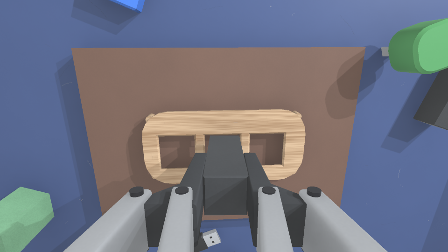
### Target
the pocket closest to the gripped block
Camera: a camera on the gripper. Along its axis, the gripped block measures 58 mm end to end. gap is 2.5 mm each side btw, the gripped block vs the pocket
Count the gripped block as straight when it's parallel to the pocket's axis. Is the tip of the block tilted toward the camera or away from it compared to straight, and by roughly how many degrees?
Away from the camera, 2°
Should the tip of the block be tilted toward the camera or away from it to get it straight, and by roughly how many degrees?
Toward the camera, 2°
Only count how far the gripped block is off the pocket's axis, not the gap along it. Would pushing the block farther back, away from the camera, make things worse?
No
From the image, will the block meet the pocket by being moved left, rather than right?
Yes
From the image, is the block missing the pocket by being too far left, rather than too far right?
No
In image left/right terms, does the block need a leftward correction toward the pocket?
Yes
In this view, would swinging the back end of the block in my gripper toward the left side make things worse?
Yes
